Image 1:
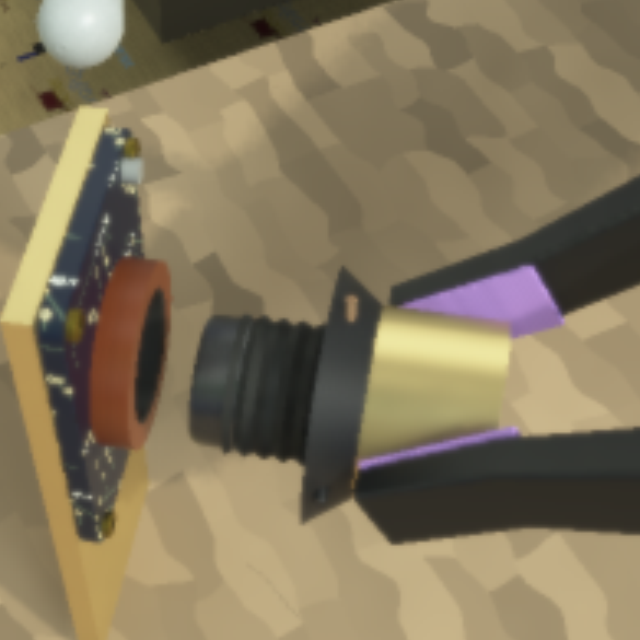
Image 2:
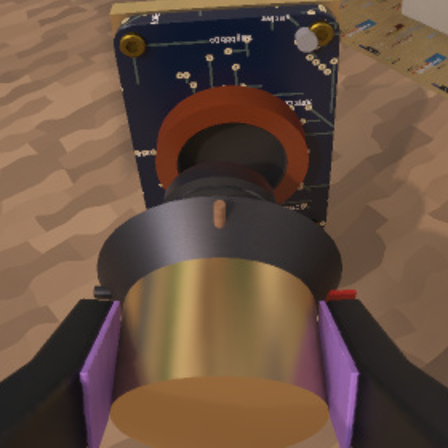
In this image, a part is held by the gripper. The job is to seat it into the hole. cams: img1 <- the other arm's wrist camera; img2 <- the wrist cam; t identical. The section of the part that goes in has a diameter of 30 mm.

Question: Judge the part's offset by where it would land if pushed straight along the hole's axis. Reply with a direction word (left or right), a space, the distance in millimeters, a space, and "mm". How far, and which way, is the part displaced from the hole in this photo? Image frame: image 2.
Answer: left 3.8 mm

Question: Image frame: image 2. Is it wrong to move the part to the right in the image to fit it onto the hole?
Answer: No

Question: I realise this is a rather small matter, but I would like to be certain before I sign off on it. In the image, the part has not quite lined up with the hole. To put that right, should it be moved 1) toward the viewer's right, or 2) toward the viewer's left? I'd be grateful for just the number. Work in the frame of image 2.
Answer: 1
